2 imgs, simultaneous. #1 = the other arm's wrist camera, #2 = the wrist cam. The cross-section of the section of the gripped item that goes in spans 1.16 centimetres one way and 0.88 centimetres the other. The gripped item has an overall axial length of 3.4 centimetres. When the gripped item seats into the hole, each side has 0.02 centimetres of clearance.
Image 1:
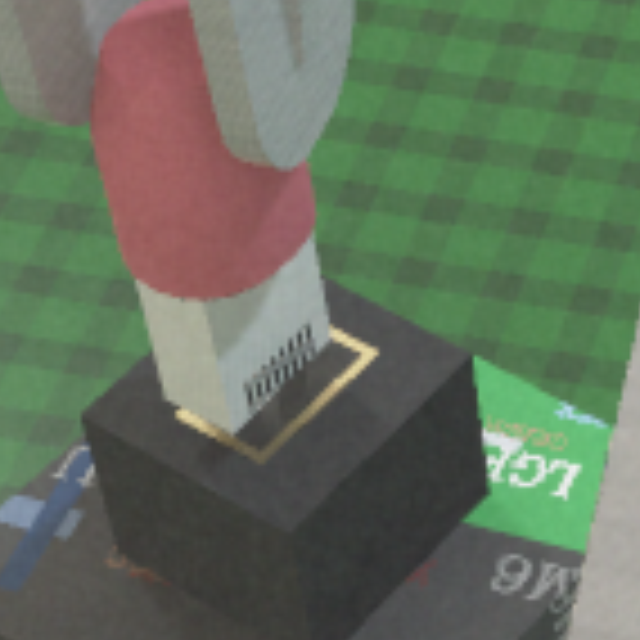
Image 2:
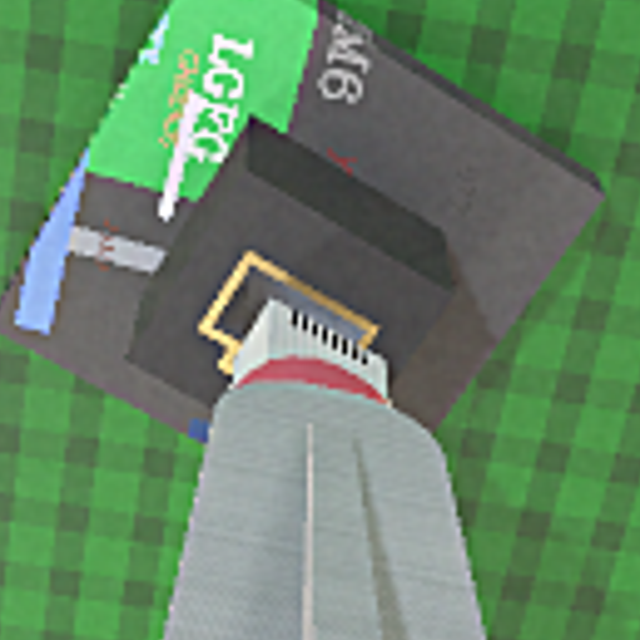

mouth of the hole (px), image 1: (278, 383)
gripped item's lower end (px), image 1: (250, 370)
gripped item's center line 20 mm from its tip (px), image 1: (209, 184)
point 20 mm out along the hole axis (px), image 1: (240, 202)
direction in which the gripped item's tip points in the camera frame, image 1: [-0.02, 0.68, 0.73]
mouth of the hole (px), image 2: (288, 328)
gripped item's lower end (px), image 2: (309, 358)
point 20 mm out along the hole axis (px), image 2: (285, 422)
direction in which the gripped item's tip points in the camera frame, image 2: [-0.01, -0.52, 0.86]
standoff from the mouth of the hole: 3.7 mm
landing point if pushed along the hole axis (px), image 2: (310, 342)
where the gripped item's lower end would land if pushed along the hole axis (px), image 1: (257, 402)
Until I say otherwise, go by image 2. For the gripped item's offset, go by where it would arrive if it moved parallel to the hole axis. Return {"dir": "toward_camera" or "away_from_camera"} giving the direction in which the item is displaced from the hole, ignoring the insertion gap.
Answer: {"dir": "away_from_camera"}
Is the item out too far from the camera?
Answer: Yes
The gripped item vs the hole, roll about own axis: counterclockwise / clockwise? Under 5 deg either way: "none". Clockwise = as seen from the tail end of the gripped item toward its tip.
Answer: none
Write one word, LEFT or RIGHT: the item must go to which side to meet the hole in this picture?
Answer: LEFT
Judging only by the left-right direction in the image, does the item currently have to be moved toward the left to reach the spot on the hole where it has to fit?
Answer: Yes
